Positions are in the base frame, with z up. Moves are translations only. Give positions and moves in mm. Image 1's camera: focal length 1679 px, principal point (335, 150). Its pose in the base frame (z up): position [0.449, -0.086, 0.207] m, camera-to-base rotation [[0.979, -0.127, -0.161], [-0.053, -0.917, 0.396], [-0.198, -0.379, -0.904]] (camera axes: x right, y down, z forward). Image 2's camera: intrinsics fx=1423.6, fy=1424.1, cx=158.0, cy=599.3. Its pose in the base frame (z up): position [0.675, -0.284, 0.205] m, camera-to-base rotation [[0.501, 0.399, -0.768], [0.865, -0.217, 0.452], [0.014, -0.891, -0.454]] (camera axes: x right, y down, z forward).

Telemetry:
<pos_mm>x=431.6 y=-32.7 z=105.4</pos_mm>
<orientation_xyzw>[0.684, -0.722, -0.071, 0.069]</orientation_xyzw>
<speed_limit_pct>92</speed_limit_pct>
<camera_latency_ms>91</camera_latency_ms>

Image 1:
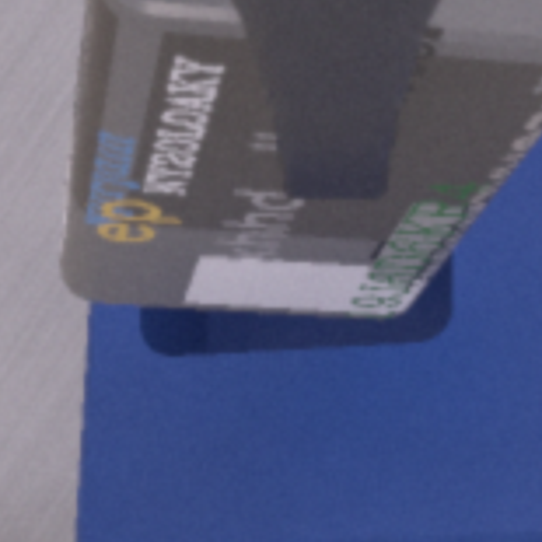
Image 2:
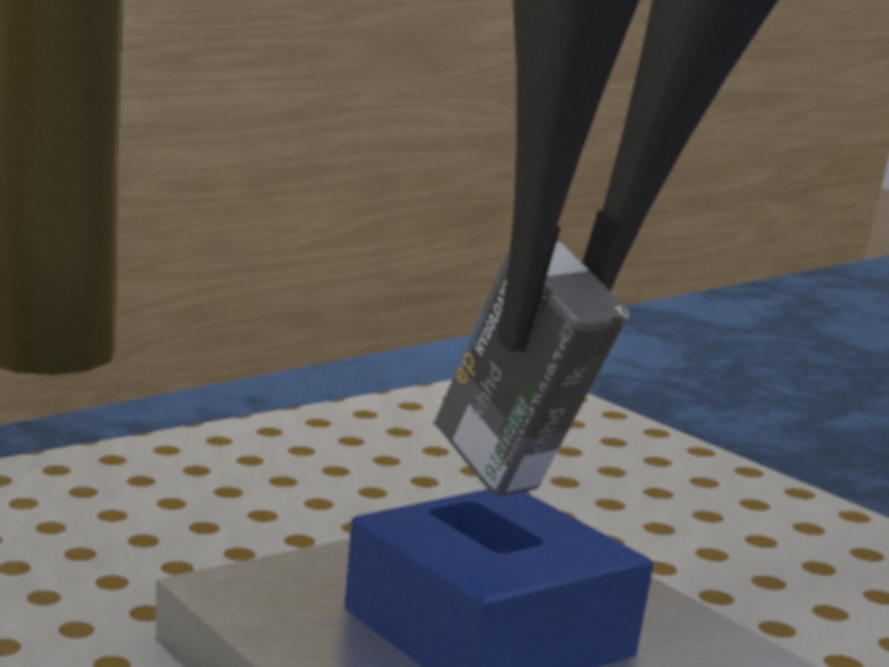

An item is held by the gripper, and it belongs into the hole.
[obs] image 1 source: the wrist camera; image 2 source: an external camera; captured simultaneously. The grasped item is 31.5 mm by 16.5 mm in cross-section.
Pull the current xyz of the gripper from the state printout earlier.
x=431.6 y=-32.7 z=105.4
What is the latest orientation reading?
[0.684, -0.722, -0.071, 0.069]
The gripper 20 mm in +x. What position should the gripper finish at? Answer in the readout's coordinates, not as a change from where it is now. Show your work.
Now at x=431.6 y=-32.7 z=105.4
Move by x=20.0 y=0.0 z=0.0
x: 431.6 + 20.0 = 451.6
y: -32.7 + 0.0 = -32.7
z: 105.4 + 0.0 = 105.4
Final answer: x=451.6 y=-32.7 z=105.4
